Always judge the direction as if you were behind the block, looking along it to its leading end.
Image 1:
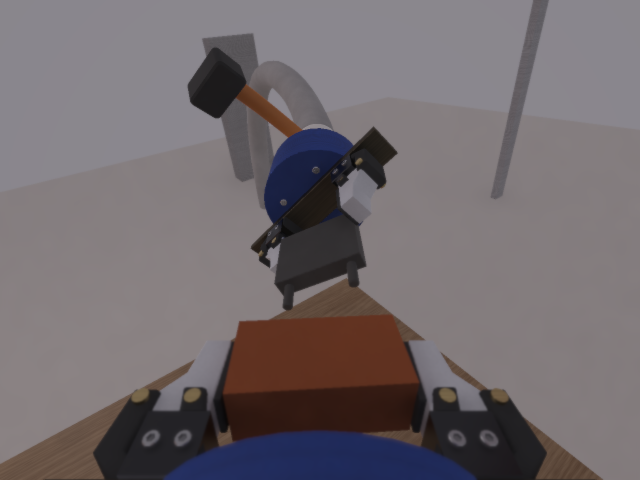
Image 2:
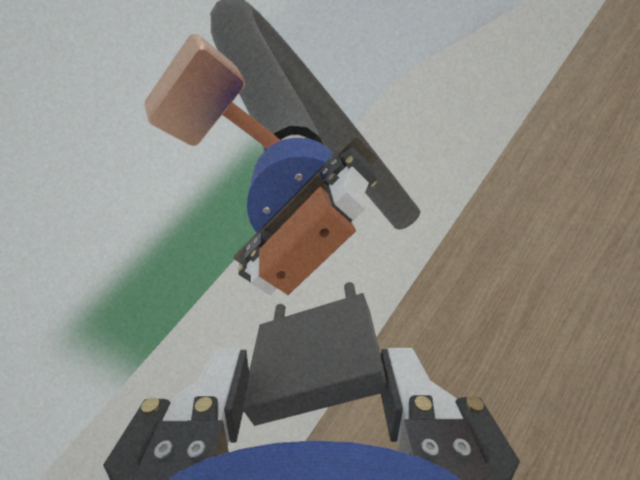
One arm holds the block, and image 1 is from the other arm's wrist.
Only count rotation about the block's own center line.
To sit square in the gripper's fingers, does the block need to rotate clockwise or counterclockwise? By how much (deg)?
Clockwise, 21 degrees
